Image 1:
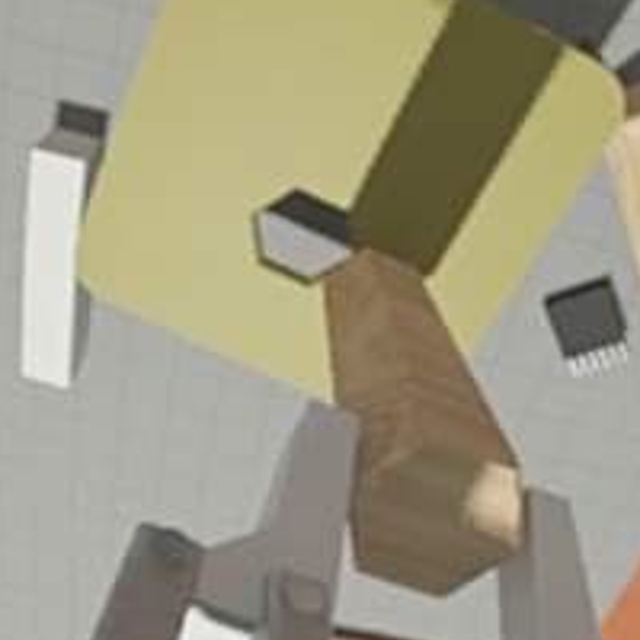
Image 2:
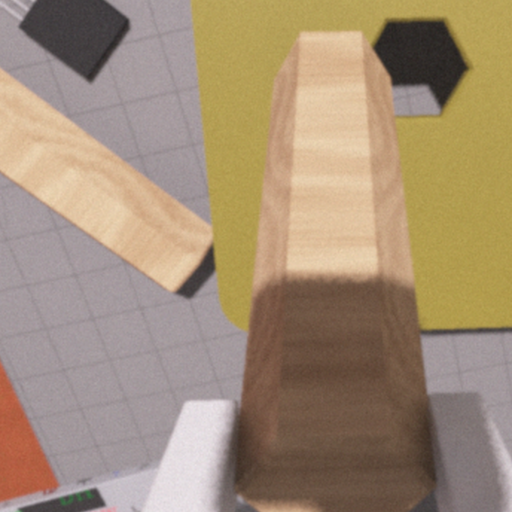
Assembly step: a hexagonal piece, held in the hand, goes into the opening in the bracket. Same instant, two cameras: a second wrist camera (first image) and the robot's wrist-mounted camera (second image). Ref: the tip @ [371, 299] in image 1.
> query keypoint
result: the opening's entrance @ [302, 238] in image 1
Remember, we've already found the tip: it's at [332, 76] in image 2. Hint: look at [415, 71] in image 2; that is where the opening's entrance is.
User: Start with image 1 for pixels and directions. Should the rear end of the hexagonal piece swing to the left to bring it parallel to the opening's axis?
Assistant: yes

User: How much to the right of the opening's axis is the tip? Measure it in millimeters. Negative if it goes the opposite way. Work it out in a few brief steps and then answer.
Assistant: Tip at [371, 299], opening at [302, 238]
Gap along the axis ≈ 11.4 mm
Pushed straight in, it lands at [374, 276]
Its miss has a component of 78.5 px to the right
Scale that way ≈ 3.84 px/mm
Offset = 78.5 / 3.84 = 20.4 mm
=> 20.4

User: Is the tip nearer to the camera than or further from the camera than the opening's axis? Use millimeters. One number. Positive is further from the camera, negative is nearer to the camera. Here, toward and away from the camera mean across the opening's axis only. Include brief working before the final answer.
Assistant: Image 1: tip at [371, 299], opening at [302, 238]
Image 2: tip at [332, 76], opening at [415, 71]
Let g be the gap along the axis, d the offset away from image 1's camera, and s the offset to the right in image 1
s ≈ 20.4 mm
In image 1 it looks 9.6 mm out along the axis: 0.49 g + 0.87 d - 0.08 s = 9.6
In image 2 it looks -9.7 mm out along the axis: 0.22 g - 0.93 d - 0.31 s = -9.7
Solving: g = 11.6 mm, d = 6.4 mm
=> 6.4

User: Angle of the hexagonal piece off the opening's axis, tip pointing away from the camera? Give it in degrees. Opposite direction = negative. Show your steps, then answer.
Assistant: Tip at [371, 299]
50 mm back along its center line: [391, 368]
If it were straight, that would be at [352, 427]
The difference has a component of 58.1 px nearer to the camera
At about 3.87 px/mm, that's 58.1 / 3.87 = 15.0 mm
Its rear end leans asin(15.0 / 50) = 17° that way, so its tip points further from the camera
=> 17
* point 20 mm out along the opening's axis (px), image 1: [290, 277]
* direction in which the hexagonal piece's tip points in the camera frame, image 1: [-0.16, -0.19, 0.97]
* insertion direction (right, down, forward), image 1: [0.00, -0.46, 0.89]
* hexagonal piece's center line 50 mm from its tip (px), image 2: [333, 206]
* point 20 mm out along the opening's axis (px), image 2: [424, 87]
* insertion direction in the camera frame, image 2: [-0.03, -0.40, 0.91]
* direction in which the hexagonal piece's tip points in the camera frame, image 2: [-0.02, -0.67, 0.74]
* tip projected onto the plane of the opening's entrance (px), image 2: [331, 67]

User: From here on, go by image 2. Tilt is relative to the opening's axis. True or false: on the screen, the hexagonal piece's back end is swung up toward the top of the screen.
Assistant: False

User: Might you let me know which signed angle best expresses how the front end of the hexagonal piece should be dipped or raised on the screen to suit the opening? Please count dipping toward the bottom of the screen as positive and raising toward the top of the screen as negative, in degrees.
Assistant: +18°

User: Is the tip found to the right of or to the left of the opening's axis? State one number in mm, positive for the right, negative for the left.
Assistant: -21.4
